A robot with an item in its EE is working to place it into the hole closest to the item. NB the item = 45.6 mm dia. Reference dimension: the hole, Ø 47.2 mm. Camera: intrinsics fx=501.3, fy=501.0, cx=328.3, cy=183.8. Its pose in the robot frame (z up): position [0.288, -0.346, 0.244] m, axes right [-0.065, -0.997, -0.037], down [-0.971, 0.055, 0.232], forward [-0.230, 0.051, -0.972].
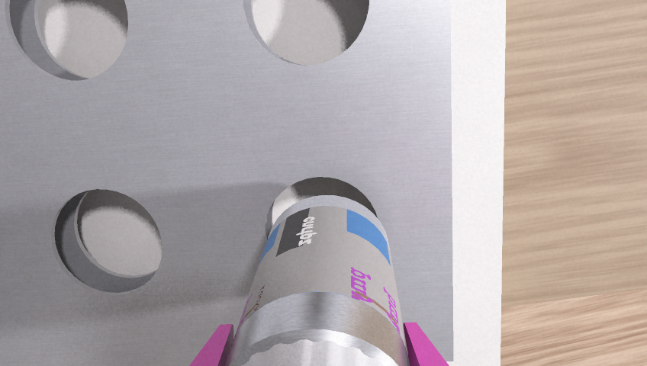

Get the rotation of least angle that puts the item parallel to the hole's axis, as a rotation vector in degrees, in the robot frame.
[0, 6, 0]
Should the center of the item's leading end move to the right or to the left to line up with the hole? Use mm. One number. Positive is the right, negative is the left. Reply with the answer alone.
-3.2
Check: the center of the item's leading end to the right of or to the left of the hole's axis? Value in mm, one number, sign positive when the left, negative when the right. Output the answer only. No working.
-3.2
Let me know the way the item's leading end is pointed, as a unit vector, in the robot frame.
[0.11, -0.01, -0.99]
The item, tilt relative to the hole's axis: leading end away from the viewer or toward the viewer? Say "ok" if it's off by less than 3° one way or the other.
Toward
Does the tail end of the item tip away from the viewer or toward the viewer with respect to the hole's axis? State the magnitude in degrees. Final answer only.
Away, 6°
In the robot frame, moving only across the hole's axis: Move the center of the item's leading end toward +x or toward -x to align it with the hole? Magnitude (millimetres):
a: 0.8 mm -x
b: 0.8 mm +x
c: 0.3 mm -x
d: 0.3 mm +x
b
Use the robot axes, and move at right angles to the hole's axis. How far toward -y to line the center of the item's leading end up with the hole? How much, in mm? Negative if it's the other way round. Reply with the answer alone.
-3.1
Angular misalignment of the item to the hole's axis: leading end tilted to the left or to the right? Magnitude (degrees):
Left, 1°
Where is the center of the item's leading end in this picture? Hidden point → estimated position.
(328, 249)
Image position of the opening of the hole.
(322, 232)
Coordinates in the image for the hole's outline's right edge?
(379, 240)
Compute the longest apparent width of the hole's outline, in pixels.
115 px
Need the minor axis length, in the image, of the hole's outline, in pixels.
108 px
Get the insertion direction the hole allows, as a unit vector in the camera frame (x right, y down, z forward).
[0.04, -0.23, 0.97]
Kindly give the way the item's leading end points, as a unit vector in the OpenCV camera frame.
[0.04, -0.34, 0.94]
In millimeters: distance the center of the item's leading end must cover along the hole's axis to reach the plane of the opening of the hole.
17.3 mm
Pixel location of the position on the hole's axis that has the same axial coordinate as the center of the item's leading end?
(319, 248)
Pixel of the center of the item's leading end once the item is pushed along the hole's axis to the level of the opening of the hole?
(329, 234)
